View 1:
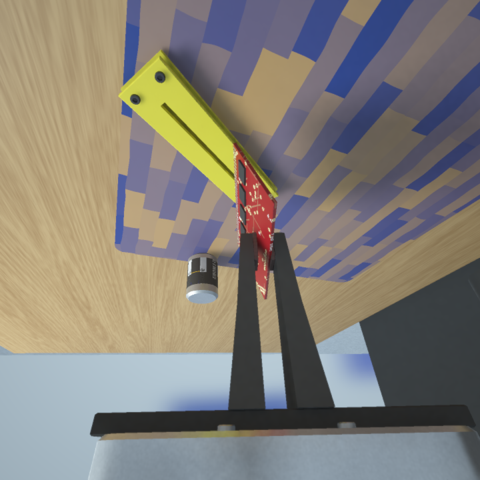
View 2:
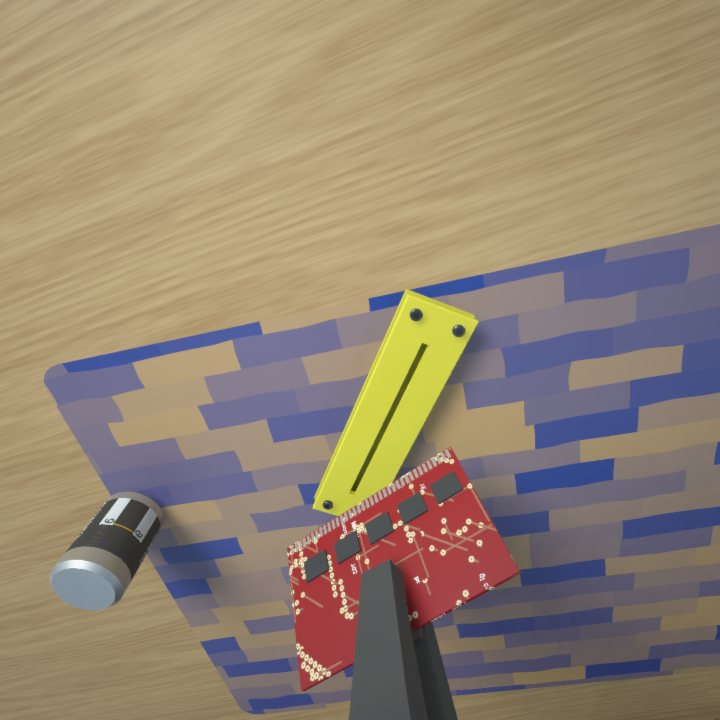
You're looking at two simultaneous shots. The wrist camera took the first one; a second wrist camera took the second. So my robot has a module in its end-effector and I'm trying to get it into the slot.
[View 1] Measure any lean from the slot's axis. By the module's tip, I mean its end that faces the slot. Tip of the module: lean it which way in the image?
Right
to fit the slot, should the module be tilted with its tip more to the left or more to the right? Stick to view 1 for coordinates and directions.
right
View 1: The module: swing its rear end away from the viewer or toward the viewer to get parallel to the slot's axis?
Away
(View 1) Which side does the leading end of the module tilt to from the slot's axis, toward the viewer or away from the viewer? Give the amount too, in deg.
7° away
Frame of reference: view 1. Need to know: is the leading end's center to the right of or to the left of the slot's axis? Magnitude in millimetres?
13 mm right
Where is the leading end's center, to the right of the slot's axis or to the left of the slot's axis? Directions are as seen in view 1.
Right
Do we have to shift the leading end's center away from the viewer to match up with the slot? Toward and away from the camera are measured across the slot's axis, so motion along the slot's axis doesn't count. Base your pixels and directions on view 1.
No
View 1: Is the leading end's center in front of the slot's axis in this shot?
No
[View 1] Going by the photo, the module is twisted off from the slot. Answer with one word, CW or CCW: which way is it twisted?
CW
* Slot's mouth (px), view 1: (213, 156)
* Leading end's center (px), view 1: (236, 201)
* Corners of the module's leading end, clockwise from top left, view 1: (232, 146), (236, 145), (239, 240), (237, 241)
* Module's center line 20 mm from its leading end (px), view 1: (249, 224)
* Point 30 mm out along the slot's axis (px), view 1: (213, 194)
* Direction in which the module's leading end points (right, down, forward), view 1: [-0.34, -0.70, 0.63]
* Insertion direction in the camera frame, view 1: [-0.05, -0.82, 0.58]
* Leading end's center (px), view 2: (366, 499)
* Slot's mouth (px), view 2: (385, 426)
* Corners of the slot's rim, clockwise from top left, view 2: (421, 343), (429, 346), (355, 494), (349, 492)
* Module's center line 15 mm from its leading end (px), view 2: (376, 535)
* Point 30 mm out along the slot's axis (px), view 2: (389, 476)
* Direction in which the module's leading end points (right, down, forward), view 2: [-0.23, -0.55, 0.80]
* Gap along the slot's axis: 20 mm
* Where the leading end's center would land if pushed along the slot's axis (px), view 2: (366, 465)
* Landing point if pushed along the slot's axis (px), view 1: (235, 178)
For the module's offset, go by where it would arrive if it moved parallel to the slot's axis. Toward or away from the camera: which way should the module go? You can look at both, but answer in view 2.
Toward the camera
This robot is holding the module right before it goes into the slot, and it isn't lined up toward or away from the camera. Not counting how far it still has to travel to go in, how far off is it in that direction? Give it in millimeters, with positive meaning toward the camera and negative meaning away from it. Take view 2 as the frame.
-20 mm
